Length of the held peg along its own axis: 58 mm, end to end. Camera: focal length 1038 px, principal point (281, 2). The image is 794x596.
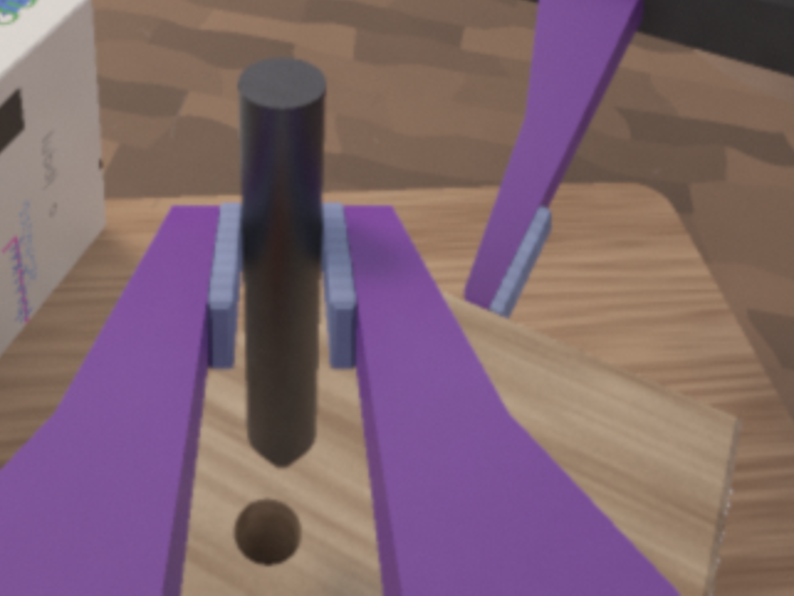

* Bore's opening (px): (267, 531)
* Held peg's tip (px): (281, 457)
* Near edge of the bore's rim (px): (264, 565)
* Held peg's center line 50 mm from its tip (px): (282, 148)
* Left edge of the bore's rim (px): (233, 528)
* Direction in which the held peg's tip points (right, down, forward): [0.00, 0.86, 0.51]
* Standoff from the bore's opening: 11 mm
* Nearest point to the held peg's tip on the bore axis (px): (271, 483)
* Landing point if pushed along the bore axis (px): (277, 505)
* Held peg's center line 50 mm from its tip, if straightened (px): (306, 169)

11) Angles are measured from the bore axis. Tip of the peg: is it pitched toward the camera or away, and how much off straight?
Toward, 3°

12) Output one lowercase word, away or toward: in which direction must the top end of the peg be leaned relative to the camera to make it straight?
toward

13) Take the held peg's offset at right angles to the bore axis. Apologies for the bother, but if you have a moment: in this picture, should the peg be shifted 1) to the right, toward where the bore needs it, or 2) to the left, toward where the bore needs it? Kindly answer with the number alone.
2

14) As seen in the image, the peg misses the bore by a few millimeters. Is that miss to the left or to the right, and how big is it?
To the right, 1 mm

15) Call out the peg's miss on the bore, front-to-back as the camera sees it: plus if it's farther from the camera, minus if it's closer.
+4 mm

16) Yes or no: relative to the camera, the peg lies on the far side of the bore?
Yes

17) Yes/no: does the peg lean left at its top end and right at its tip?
yes
